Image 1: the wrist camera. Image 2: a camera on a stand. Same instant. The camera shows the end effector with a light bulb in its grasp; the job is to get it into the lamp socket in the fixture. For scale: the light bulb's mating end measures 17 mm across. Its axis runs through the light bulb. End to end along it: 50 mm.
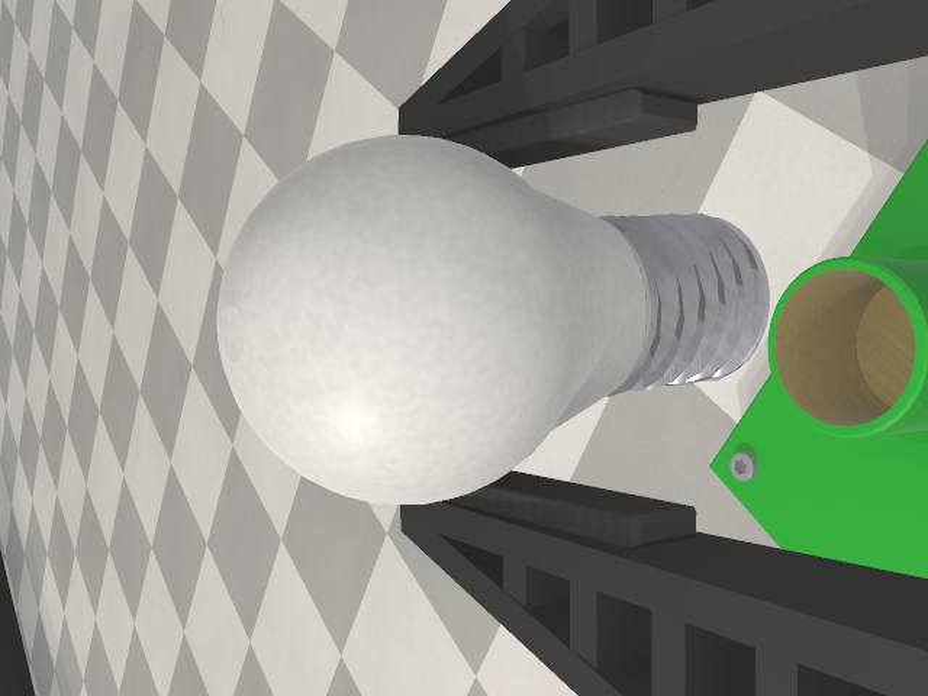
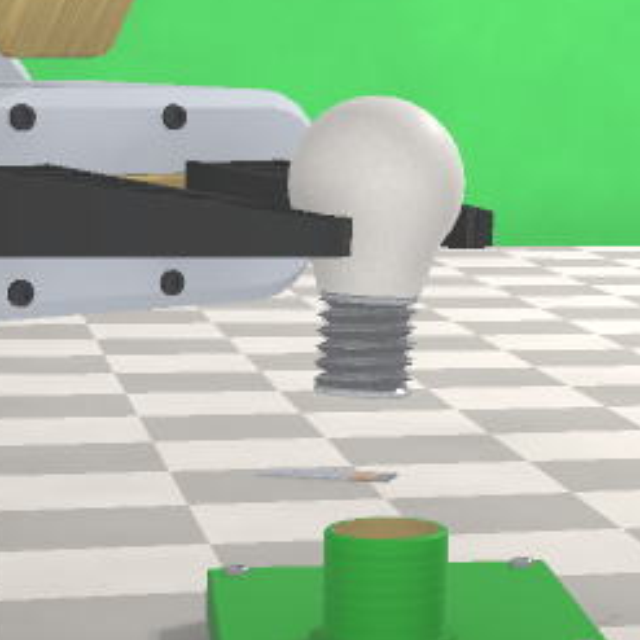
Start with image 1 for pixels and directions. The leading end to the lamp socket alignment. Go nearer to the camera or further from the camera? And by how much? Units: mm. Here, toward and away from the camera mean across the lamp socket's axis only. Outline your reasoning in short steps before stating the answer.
Image 1: leading end at (705, 297), lamp socket at (840, 347)
Image 2: leading end at (362, 393), lamp socket at (386, 528)
Let g be the gap along the axis, d the offset away from image 1's camera, and s the offset downward in image 1
s ≈ -5.5 mm
In image 1 it looks 12.5 mm out along the axis: 0.56 g + 0.83 d + 0.03 s = 12.5
In image 2 it looks 22.5 mm out along the axis: 0.98 g - 0.14 d + 0.14 s = 22.5
Solving: g = 23.6 mm, d = -0.7 mm
Final answer: Further, 0.7 mm
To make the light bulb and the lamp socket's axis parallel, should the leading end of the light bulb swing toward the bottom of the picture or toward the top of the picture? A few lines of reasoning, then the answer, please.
Leading end at (705, 297)
50 mm back along its center line: (232, 334)
If it were straight, that would be at (232, 290)
The difference has a component of 43.6 px toward the bottom of the picture
At about 13.96 px/mm, that's 43.6 / 13.96 = 3.1 mm
Its rear end leans asin(3.1 / 50) = 4° that way, so its leading end points toward the top of the picture
Final answer: Down
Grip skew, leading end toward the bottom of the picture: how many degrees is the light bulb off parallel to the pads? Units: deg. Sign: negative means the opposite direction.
-4
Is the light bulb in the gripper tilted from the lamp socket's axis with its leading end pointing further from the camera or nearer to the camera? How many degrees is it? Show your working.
If it were straight, the light bulb would be seen about 41° from end-on
It's seen about 41° from end-on
Its rear end leans 41 - 41 = 0°
Final answer: 0°
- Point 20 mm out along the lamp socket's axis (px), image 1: (724, 351)
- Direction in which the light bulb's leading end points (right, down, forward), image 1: [0.82, -0.08, 0.57]
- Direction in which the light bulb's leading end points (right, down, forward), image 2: [-0.07, 1.00, 0.03]
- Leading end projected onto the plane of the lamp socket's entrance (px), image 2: (359, 532)
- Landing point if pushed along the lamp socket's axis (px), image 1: (845, 299)
